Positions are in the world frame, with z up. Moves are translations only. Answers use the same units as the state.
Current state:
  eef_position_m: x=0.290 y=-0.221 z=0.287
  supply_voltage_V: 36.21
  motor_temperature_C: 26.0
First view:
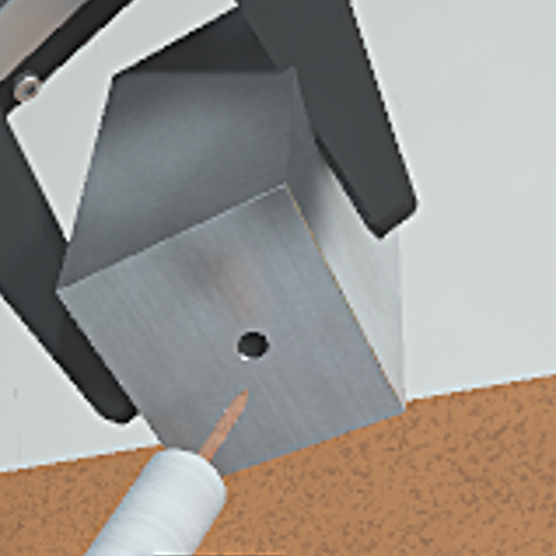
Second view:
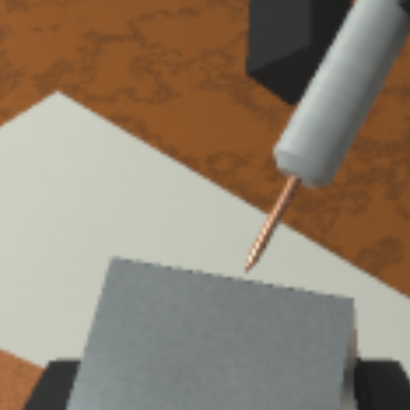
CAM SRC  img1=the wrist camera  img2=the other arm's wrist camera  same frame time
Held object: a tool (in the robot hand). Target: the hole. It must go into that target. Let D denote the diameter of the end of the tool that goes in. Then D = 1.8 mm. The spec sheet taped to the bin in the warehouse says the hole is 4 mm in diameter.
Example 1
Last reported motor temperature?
26.0 C
